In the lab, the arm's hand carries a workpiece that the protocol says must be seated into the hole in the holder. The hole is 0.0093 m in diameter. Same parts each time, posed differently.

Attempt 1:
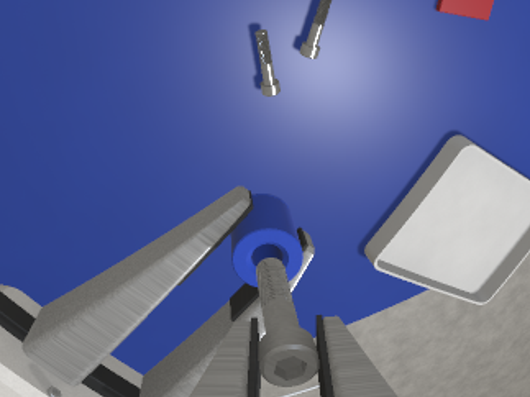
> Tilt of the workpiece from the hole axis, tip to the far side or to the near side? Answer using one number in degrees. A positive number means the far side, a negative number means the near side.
-1

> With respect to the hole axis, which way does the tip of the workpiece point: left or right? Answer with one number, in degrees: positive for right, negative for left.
-1

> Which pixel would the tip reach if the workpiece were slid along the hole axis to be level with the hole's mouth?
(267, 251)

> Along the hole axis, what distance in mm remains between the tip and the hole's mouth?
10.8 mm

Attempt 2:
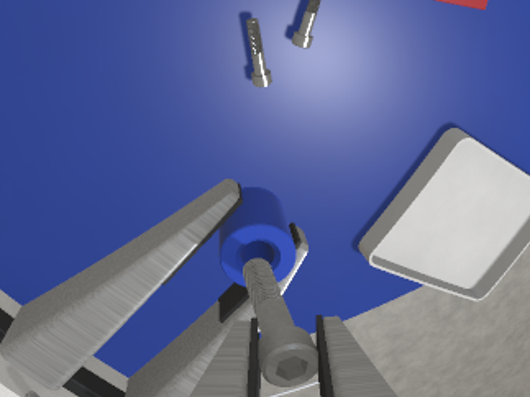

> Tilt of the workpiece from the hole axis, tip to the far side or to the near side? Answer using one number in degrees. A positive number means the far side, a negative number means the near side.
-1

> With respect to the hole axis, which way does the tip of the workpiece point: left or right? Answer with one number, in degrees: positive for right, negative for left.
-5

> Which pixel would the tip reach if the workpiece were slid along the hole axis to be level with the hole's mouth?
(256, 268)

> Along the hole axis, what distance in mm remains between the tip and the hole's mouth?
0.8 mm

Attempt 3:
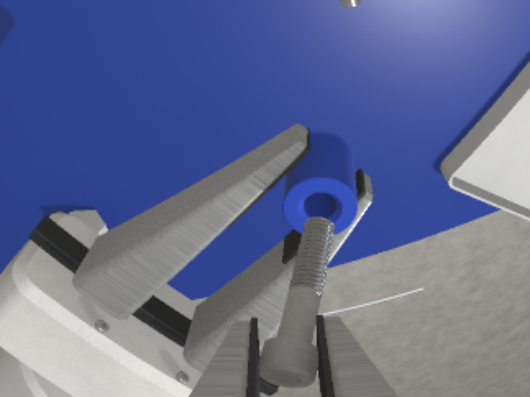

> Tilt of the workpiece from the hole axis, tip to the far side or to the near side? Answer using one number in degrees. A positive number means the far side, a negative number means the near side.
-17

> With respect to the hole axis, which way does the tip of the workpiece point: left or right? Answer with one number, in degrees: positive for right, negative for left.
+8

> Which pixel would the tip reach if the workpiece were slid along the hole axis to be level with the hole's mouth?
(320, 202)

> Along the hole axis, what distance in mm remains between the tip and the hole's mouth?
10.9 mm

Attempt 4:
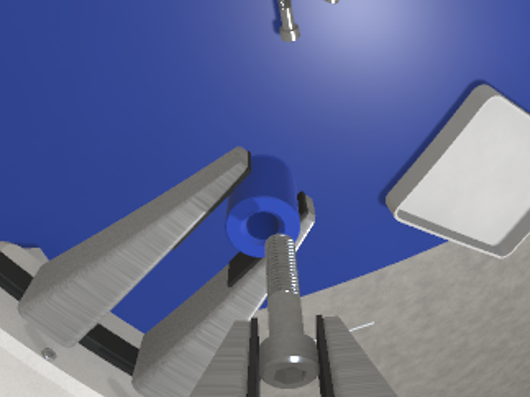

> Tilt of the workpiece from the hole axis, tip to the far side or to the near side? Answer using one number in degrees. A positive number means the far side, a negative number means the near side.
-9

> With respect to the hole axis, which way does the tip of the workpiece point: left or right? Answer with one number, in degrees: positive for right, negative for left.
-1

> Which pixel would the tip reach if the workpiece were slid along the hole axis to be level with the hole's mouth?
(278, 230)

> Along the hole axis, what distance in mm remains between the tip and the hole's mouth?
7.1 mm

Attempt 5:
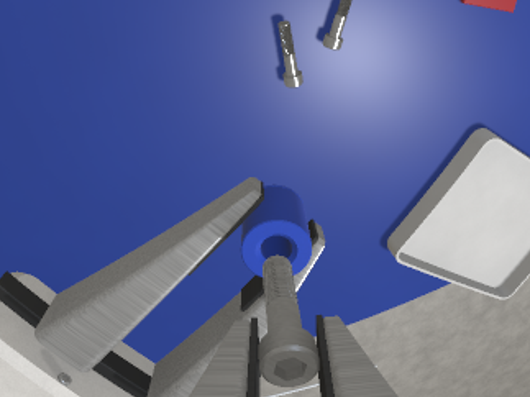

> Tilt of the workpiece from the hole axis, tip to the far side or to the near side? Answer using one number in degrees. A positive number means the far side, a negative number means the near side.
-1

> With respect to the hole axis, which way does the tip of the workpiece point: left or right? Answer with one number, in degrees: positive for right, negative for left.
-2

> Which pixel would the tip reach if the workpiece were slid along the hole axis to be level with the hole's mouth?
(275, 247)

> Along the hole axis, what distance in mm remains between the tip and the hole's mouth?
11.8 mm

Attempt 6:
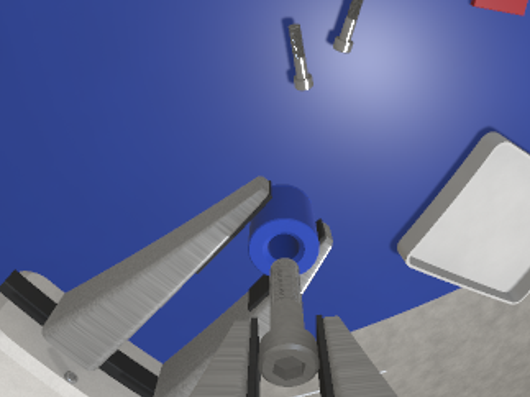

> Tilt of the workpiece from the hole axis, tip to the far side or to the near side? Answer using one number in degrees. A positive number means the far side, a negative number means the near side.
0

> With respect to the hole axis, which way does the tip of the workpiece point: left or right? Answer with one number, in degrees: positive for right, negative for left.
0

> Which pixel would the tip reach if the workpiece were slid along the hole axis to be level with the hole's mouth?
(283, 249)

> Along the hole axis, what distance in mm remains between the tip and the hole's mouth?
12.0 mm
